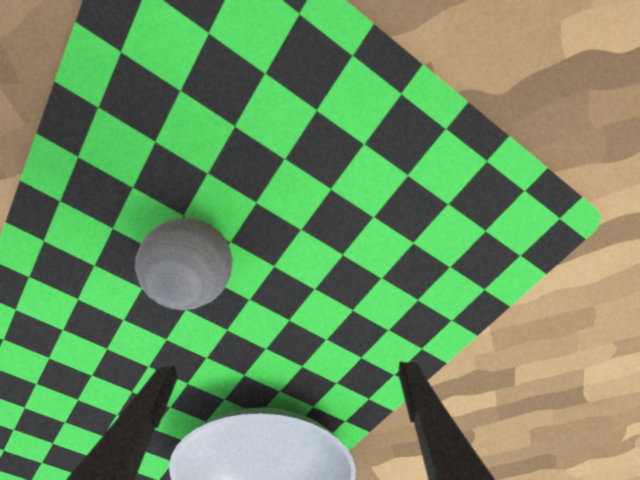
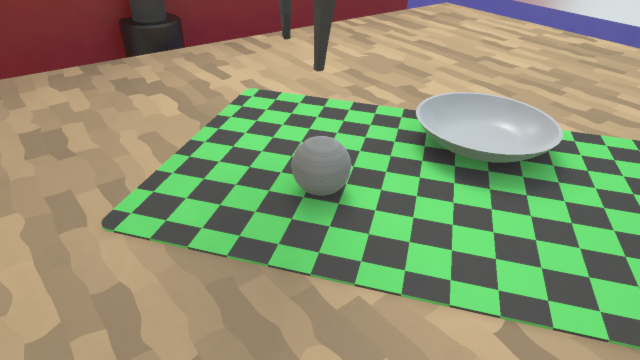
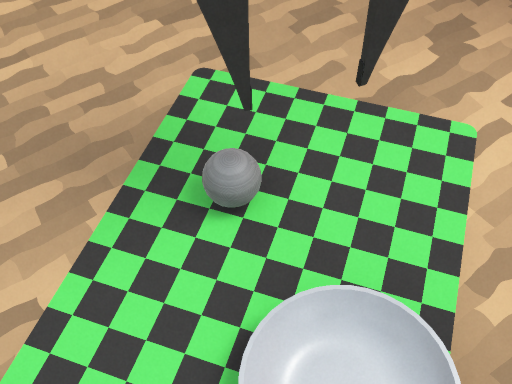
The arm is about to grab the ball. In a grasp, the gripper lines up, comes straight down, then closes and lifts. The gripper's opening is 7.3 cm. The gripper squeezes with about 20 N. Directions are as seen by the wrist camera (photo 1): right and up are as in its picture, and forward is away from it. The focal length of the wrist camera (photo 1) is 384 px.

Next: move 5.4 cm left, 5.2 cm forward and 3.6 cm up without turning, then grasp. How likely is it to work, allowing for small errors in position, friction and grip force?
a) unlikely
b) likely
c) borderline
c

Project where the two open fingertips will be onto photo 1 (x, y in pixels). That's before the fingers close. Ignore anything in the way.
[101, 254] and [259, 251]
